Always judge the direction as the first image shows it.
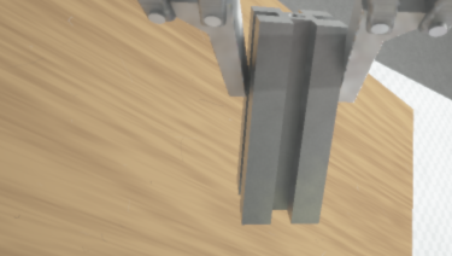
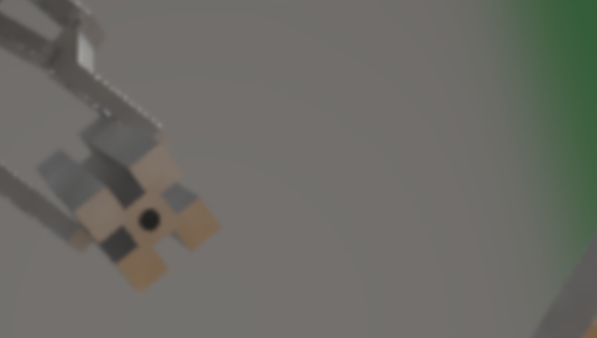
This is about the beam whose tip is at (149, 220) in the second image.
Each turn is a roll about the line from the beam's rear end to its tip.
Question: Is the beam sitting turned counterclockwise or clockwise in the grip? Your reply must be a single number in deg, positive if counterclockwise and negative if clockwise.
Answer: 11
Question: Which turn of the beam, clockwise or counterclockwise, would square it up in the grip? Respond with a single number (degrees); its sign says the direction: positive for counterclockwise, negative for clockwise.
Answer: -11
